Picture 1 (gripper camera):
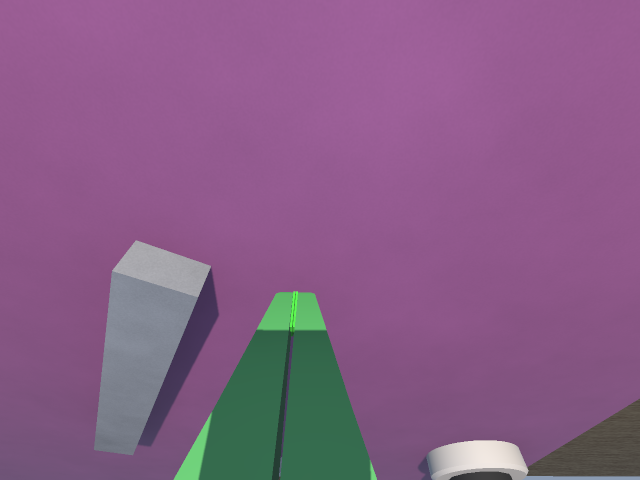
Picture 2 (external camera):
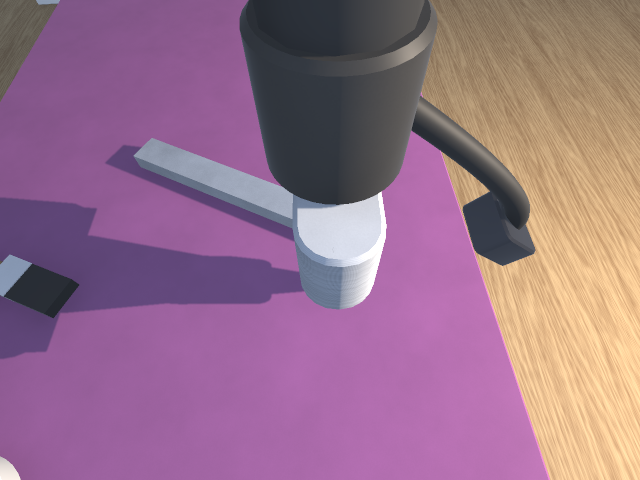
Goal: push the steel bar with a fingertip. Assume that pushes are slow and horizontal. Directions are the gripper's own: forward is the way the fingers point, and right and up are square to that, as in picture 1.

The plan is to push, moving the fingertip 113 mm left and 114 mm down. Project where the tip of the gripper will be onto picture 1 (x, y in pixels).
[138, 401]

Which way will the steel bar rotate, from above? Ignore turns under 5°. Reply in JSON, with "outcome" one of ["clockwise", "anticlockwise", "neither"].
{"outcome": "neither"}
